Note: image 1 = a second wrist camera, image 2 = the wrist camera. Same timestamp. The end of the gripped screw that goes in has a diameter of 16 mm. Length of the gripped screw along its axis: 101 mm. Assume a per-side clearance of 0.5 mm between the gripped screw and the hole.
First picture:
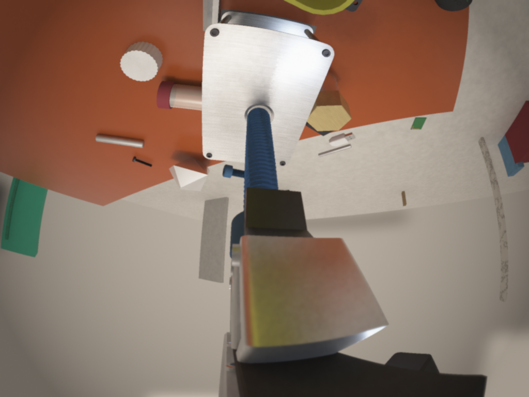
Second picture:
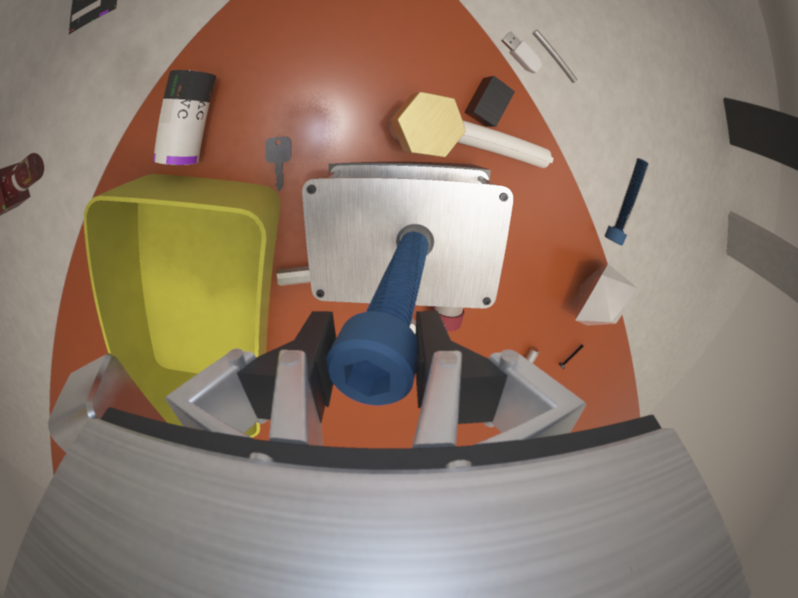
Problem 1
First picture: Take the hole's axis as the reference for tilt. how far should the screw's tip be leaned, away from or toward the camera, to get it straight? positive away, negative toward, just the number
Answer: -7°
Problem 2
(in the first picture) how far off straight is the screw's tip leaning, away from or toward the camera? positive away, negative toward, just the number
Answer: +7°
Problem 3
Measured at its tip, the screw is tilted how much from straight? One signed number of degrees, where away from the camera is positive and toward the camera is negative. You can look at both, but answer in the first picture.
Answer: +7°
